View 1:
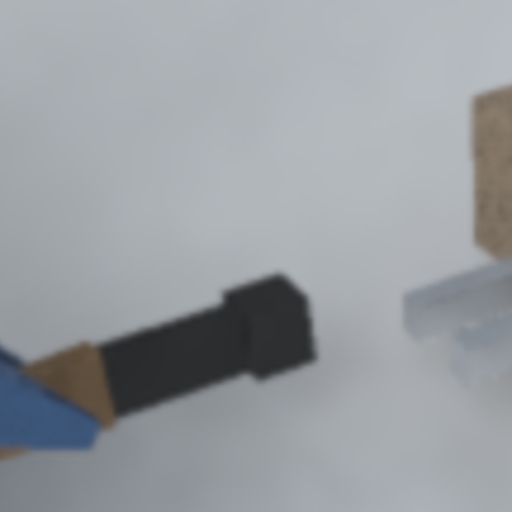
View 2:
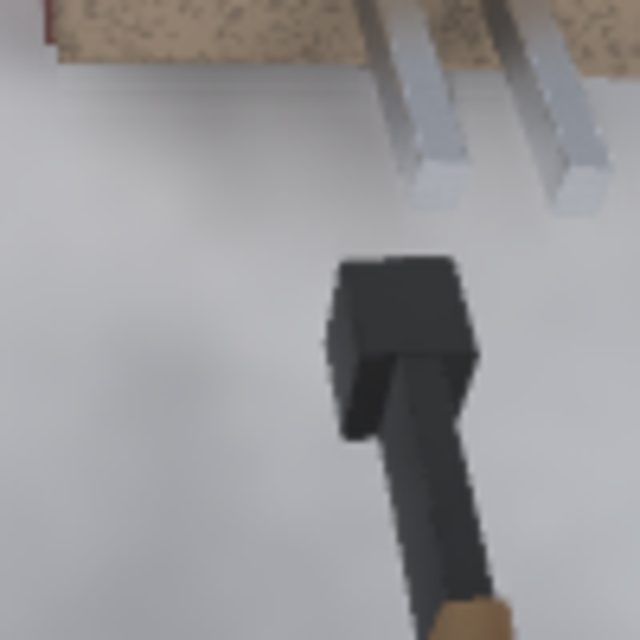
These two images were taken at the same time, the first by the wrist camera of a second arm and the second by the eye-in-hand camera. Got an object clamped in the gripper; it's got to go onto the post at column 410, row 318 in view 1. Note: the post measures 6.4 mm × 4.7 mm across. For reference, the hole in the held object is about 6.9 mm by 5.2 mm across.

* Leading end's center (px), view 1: (299, 316)
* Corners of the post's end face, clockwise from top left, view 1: (401, 292), (417, 306), (419, 344), (404, 330)
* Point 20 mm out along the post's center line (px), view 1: (289, 361)
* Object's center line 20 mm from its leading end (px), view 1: (174, 359)
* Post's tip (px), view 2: (439, 187)
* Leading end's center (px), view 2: (387, 300)
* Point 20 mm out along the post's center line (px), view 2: (486, 366)
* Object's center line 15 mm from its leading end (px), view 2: (420, 454)
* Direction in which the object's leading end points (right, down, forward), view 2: [-0.08, -0.88, 0.46]
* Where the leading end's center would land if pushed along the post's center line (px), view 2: (358, 174)
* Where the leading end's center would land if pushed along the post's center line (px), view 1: (385, 287)

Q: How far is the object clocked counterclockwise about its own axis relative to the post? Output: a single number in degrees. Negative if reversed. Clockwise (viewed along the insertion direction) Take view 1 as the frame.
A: 2.3

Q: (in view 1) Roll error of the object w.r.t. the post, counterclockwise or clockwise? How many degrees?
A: 2.3° counterclockwise

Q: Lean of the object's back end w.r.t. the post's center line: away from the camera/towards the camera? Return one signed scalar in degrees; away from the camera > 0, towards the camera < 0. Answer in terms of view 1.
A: 0.0

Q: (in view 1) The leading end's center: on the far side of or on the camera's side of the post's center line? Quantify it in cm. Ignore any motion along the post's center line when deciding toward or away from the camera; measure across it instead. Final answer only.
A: 0.54 cm to the far side

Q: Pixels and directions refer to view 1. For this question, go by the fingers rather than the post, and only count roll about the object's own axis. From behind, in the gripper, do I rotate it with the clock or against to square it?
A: against

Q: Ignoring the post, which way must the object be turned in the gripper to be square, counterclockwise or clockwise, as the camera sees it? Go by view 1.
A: It must be turned counterclockwise in the gripper.

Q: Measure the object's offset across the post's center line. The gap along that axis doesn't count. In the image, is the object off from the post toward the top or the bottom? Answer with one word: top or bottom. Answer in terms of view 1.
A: top

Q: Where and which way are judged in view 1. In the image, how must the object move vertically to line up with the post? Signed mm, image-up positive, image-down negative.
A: -5.5 mm

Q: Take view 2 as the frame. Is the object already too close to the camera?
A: Yes

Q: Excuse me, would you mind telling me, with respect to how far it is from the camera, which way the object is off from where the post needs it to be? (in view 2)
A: Too near the camera
